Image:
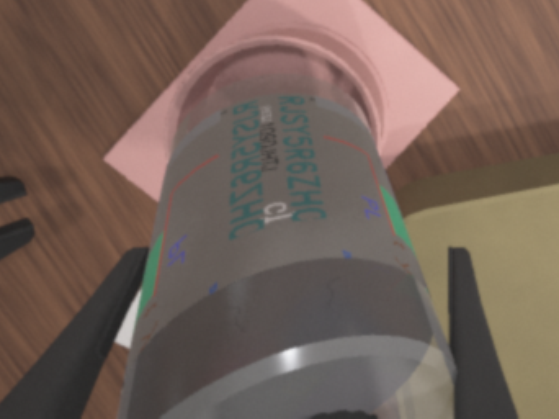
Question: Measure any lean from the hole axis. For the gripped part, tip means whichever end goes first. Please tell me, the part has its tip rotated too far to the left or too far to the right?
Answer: Too far to the left.
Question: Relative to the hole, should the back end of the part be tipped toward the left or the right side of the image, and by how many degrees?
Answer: Toward the left side, 16 degrees
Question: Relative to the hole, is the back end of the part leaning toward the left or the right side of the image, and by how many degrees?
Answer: Toward the right side, 16 degrees
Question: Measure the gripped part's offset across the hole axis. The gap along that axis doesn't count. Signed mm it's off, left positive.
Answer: -4.0 mm
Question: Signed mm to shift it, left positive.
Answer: 4.0 mm
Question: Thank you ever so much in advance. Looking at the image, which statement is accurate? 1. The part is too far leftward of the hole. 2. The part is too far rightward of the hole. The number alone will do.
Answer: 2
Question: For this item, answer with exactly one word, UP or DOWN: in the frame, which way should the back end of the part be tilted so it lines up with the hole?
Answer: UP
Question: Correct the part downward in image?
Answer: Yes
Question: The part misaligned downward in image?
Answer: No
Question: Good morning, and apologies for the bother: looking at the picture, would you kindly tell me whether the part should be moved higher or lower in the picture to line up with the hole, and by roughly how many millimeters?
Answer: Lower, by 0.9 mm
